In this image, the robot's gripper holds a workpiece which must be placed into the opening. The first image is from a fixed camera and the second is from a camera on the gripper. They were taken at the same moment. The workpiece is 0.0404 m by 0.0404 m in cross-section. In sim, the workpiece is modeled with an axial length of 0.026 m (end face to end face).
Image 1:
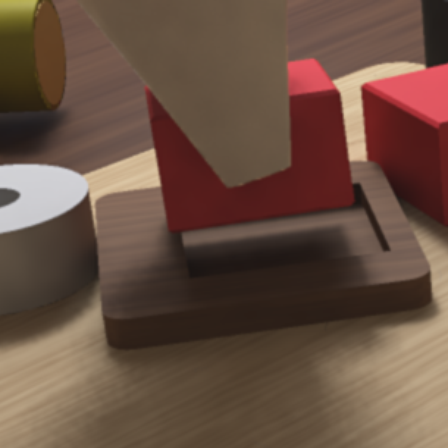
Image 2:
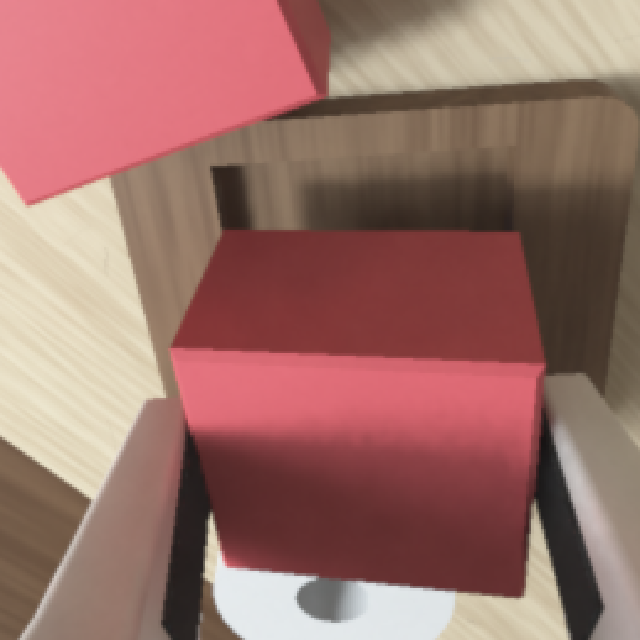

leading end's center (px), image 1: (254, 198)
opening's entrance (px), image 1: (279, 227)
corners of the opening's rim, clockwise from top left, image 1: (176, 206), (359, 182), (391, 250), (189, 278)
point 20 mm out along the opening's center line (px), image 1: (270, 144)
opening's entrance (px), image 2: (368, 280)
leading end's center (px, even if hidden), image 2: (373, 337)
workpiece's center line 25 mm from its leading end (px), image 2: (358, 483)
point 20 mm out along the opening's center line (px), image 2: (373, 371)
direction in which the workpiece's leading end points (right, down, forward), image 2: [0.16, -0.48, 0.86]
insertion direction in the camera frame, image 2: [0.06, -0.45, 0.89]
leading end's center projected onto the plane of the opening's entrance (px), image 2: (371, 304)
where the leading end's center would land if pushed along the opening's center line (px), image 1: (258, 230)
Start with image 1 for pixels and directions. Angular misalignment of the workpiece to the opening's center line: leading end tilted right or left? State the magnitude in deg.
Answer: right, 2 degrees
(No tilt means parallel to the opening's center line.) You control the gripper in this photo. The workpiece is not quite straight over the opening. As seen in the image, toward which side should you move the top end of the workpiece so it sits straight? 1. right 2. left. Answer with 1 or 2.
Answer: 1
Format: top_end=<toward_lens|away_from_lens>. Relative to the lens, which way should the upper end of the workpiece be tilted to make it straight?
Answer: top_end=toward_lens
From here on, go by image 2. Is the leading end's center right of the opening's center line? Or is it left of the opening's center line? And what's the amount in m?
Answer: right, 0.0002 m
